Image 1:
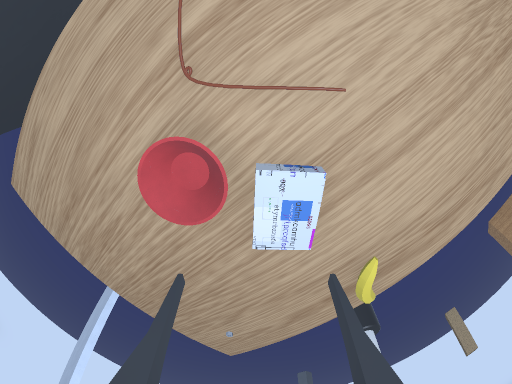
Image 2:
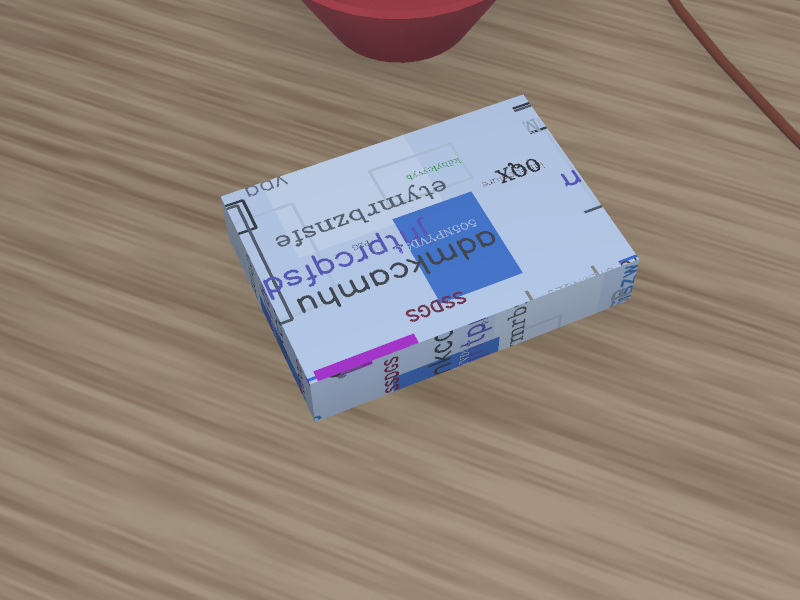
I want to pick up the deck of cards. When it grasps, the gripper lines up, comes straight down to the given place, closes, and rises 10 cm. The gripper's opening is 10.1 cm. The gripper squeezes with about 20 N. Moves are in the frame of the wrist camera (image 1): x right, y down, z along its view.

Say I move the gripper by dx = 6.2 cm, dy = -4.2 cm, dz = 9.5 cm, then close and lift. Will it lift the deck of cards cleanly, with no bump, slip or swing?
No.

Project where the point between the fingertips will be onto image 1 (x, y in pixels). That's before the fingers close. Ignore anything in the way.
(312, 208)

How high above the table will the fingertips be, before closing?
1.3 cm

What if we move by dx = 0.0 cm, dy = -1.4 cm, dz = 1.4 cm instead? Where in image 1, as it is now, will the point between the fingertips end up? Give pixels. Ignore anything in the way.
(256, 255)

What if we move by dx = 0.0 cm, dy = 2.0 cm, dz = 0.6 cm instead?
(256, 301)

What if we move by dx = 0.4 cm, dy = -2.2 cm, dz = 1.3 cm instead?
(261, 245)

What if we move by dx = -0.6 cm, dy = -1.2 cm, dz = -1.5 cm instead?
(246, 273)
